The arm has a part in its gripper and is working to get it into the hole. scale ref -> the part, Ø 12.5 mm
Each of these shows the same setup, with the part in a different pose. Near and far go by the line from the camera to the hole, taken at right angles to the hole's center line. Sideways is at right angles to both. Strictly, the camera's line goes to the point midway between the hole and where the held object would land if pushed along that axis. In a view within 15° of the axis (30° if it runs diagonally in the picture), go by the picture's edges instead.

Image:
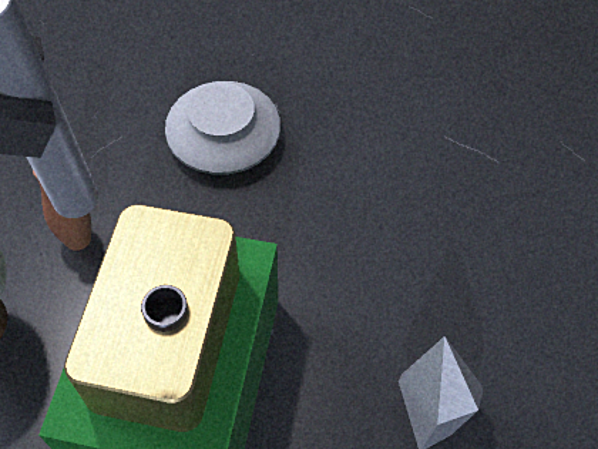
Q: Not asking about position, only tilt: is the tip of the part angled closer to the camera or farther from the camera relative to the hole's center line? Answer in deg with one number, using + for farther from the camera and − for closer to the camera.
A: 2.9
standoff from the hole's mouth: 70.3 mm

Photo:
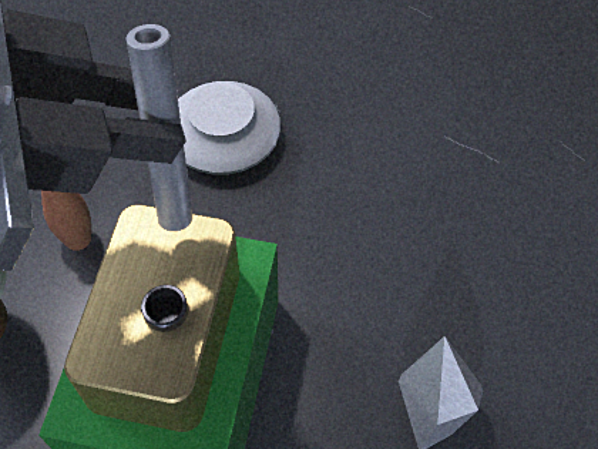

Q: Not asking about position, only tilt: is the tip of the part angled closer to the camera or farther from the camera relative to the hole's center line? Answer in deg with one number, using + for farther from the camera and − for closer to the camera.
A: -11.1
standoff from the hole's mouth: 11.0 mm
